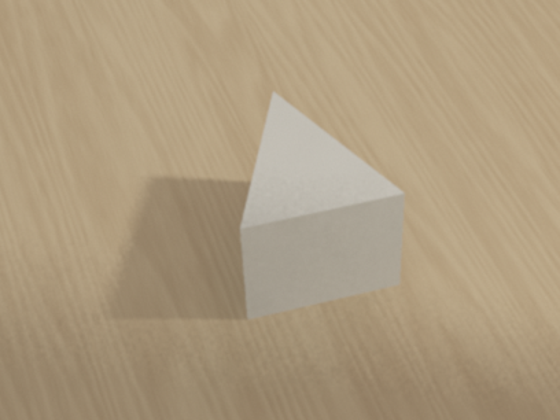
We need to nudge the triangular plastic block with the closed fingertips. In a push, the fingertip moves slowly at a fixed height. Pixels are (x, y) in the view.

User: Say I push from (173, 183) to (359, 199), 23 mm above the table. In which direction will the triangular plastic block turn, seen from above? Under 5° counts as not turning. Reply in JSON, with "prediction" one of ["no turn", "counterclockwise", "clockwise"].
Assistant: {"prediction": "clockwise"}
